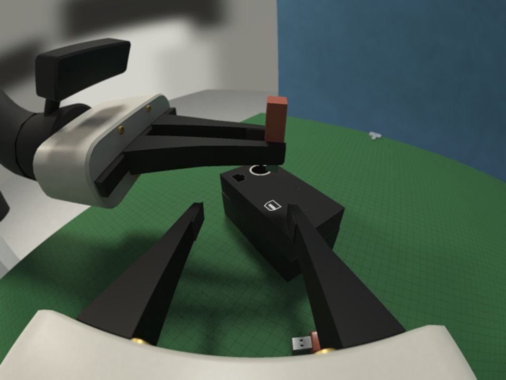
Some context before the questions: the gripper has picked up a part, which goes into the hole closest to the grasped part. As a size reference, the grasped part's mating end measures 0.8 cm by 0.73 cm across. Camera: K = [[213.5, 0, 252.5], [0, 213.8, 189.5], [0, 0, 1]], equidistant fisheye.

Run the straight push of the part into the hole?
No. Swing the part's back end 4 degrees left and 5 degrees farther from the camera, pivoting on its tip. Roll it 39 degrees counterclockwise, as seen from its back end. Shift the part 0.8 mm right and 0.8 mm farther from the camera. Then push it straight in.

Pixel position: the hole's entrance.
[272, 205]

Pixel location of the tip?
[271, 168]

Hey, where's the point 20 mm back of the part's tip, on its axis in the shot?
[274, 140]

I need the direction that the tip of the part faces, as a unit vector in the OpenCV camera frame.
[-0.02, 0.76, 0.65]

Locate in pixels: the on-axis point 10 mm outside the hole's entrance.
[272, 194]

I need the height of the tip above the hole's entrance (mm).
30.7

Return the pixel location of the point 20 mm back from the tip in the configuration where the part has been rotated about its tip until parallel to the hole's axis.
[271, 138]

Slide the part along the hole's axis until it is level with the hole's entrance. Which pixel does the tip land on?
[271, 206]

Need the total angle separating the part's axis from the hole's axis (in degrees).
7
